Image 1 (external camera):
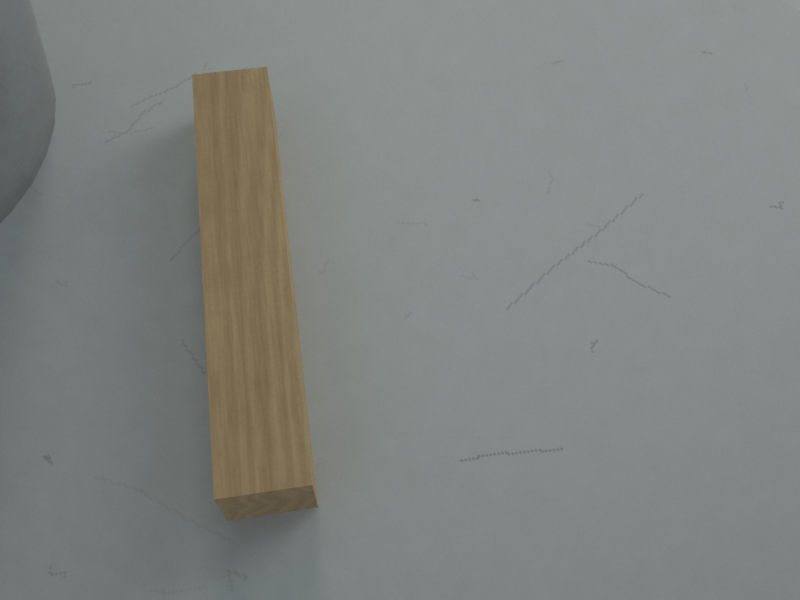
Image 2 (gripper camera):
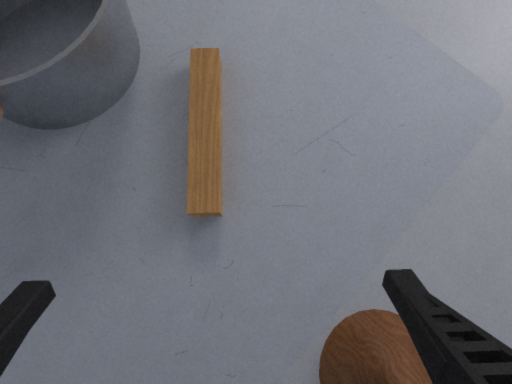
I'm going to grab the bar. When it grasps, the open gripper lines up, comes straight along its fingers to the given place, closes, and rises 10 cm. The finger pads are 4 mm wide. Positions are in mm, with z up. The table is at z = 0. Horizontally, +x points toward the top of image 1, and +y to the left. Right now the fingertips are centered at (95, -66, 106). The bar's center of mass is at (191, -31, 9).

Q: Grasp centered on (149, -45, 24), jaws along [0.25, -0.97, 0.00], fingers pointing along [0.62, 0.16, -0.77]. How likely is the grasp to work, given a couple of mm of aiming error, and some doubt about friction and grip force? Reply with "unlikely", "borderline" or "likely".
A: unlikely
